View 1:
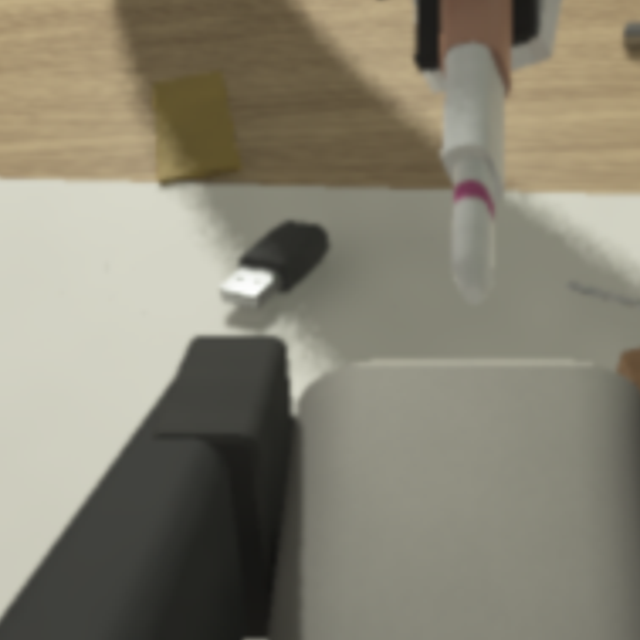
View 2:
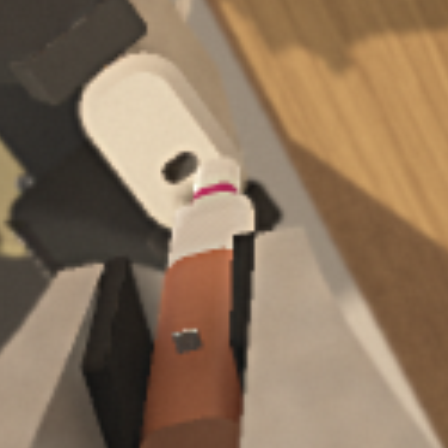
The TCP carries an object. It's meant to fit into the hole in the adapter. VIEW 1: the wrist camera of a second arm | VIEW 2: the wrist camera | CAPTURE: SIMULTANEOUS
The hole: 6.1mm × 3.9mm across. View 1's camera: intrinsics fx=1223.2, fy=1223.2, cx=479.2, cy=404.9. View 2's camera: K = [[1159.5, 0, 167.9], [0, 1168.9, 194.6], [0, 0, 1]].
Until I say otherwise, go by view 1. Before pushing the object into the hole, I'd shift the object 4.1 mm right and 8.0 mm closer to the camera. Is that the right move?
Not yet. Swing the object's tail end 7° farther from the camera, pivoting on its tip. Roll it 18° counterclockwise, as seen from its tail end. Then make that move, and guide it straight in.
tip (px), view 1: [472, 294]
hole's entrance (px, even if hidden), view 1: [516, 410]
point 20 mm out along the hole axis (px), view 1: [512, 250]
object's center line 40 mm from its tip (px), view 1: [476, 31]
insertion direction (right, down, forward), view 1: [0.00, 0.77, -0.64]
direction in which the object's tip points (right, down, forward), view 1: [-0.01, 0.84, -0.54]
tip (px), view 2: [218, 164]
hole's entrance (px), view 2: [180, 167]
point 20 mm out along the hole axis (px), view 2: [185, 214]
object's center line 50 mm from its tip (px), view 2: [203, 373]
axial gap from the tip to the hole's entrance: 21.9 mm
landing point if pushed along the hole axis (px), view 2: [208, 117]
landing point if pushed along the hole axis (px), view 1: [471, 465]
